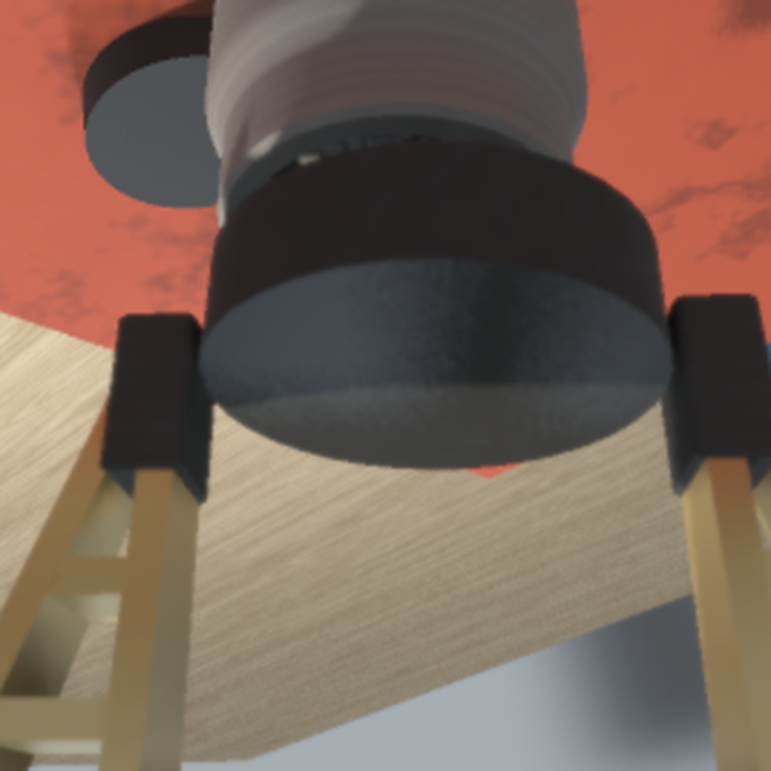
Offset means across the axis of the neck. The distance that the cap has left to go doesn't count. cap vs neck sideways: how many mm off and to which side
3.7 mm, right
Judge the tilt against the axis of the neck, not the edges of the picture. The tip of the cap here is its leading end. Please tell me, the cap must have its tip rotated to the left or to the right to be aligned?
To the left.
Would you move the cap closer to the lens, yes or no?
No
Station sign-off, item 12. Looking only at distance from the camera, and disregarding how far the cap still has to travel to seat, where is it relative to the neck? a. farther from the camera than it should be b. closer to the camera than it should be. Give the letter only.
b
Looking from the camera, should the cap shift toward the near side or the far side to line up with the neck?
Far side
